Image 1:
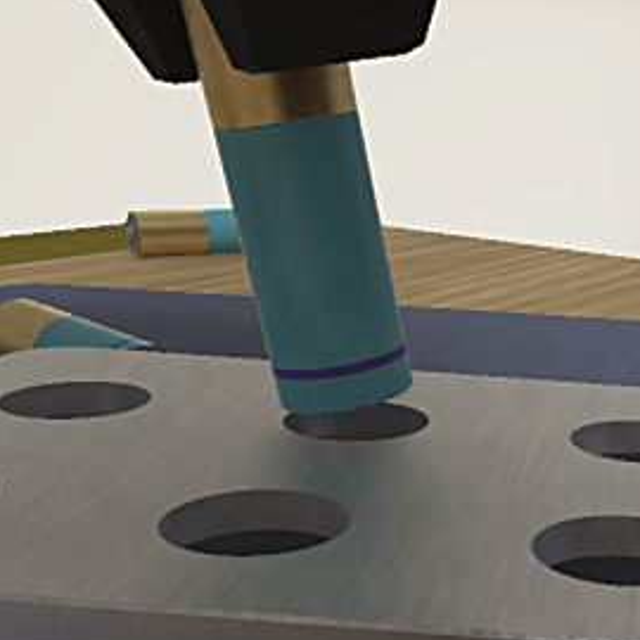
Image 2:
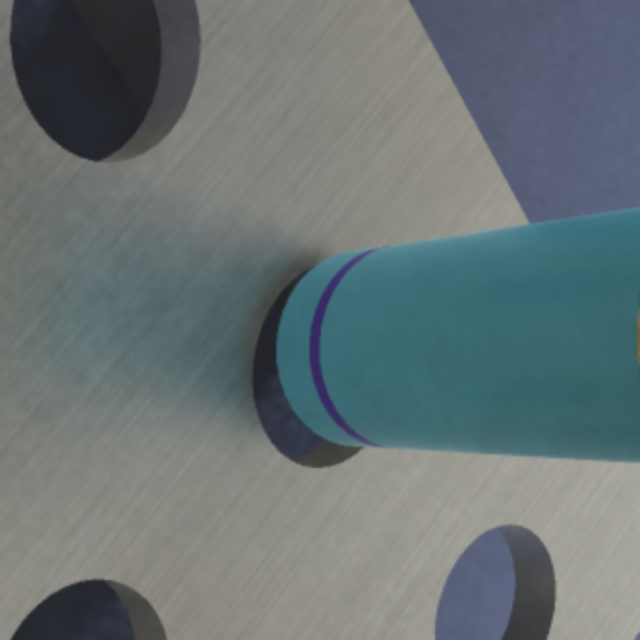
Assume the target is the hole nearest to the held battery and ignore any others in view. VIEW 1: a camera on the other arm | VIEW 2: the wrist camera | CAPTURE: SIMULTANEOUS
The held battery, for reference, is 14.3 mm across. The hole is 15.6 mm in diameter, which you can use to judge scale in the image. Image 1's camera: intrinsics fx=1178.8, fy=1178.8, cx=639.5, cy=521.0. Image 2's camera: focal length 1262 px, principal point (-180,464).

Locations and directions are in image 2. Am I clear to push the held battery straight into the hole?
Not yet. Swing the held battery's tail end 5° toward the bottom of the picture and 9° further from the camera, pivoting on its tip. Move the held battery 1.4 mm toward the bottom of the picture. Then push it straight in.
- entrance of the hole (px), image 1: (357,419)
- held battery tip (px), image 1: (348,395)
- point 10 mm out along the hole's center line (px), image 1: (354,328)
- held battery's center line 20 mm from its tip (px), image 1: (306,208)
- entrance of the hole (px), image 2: (329,366)
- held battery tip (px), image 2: (355,349)
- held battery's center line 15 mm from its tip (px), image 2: (523,341)
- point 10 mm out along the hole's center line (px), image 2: (446,376)
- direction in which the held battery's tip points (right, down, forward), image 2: [-0.29, -0.06, 0.95]
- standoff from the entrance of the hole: 2.4 mm
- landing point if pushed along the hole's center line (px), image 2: (329,347)
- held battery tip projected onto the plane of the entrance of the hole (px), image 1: (348,416)

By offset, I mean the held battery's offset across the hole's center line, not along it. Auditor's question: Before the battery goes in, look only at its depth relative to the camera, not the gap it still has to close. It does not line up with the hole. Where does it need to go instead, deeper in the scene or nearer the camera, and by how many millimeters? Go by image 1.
Nearer the camera, 1.2 mm

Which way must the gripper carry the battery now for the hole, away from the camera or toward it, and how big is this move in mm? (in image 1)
Toward the camera, 1.2 mm.
